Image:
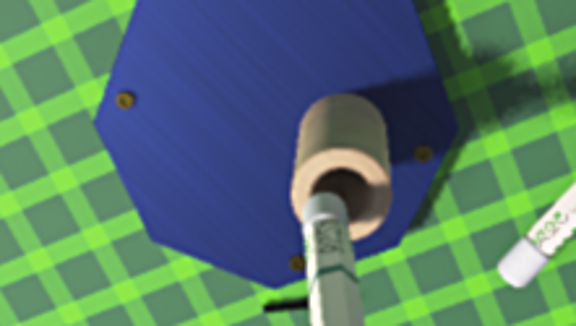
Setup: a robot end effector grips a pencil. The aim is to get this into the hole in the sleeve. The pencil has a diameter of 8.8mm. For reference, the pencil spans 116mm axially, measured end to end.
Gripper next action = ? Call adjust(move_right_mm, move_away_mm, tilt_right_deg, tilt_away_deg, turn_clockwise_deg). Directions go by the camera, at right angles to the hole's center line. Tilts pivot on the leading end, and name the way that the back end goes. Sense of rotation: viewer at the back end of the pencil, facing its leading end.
adjust(3.4, -2.7, -4, -3, 0)
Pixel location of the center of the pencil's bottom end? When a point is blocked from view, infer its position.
(324, 210)
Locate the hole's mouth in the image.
(341, 196)
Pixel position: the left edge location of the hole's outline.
(312, 195)
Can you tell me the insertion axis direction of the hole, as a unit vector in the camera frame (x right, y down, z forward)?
[0.07, -0.42, 0.91]
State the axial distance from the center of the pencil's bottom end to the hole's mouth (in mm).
1.4
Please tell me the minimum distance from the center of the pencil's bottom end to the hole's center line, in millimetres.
4.4
